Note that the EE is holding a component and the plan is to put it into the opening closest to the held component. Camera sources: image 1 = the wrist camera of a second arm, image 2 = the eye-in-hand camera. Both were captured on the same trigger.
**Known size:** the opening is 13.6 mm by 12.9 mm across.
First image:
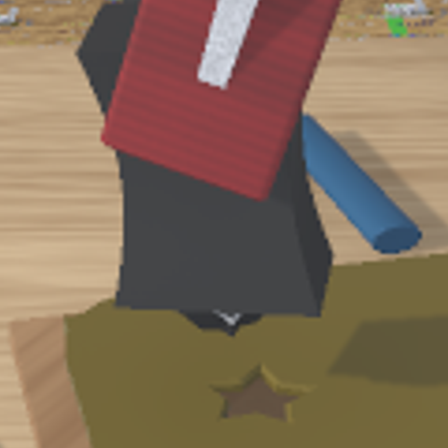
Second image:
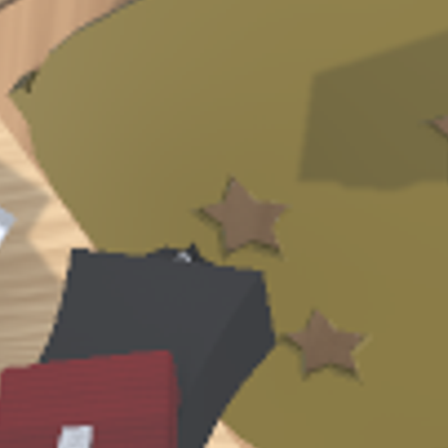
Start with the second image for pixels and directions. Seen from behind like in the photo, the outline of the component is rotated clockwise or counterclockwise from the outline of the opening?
clockwise
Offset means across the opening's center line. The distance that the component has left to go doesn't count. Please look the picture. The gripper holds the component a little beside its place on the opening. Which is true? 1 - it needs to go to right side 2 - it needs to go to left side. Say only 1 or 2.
1
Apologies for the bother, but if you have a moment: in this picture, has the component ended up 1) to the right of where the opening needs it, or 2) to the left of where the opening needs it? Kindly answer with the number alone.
2
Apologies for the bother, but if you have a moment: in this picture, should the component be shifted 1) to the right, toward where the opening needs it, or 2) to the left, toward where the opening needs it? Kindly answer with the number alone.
1
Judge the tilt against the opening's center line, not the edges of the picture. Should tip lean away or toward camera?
away
